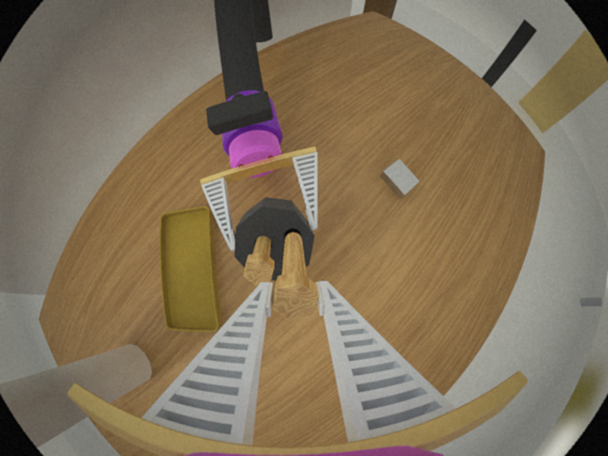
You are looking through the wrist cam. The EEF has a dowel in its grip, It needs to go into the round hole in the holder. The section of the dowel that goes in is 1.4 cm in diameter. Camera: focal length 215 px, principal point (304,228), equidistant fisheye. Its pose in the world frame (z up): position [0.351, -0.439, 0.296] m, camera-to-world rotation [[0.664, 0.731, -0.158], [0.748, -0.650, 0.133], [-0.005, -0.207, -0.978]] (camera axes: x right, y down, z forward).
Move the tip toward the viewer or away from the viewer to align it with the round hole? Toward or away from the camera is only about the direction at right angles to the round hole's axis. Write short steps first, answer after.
Tip at (293,240), round hole at (292,236)
Gap along the axis ≈ 17.3 mm
Pushed straight in, it lands at (292,233)
Its miss has a component of 3.3 px toward the viewer
Scale that way ≈ 1.03 px/mm
Offset = 3.3 / 1.03 = 3.2 mm
Final answer: away
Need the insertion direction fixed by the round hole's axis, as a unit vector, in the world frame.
[-0.44, 0.24, -0.86]
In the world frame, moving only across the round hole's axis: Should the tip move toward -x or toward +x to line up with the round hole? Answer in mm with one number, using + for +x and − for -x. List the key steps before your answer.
Move to the right ≈ -0.3 mm, along [0.51, 0.86, -0.03]
Move away from the viewer ≈ 3.1 mm, along [0.74, -0.45, -0.50]
x: -0.3 × 0.51 + 3.1 × 0.74 = 2.1 mm
Final answer: 2.1
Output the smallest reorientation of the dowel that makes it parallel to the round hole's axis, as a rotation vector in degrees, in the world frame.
[-1, 3, 2]
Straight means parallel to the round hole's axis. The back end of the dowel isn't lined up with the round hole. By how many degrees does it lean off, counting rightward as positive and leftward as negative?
-3°
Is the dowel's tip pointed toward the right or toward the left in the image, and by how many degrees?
Toward the right, 3°
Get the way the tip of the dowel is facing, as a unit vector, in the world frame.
[-0.39, 0.27, -0.88]
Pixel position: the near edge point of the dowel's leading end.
(292,233)
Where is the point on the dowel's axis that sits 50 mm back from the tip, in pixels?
(294,267)
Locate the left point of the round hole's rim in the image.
(283,238)
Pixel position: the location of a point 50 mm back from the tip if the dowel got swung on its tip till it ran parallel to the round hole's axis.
(298,268)
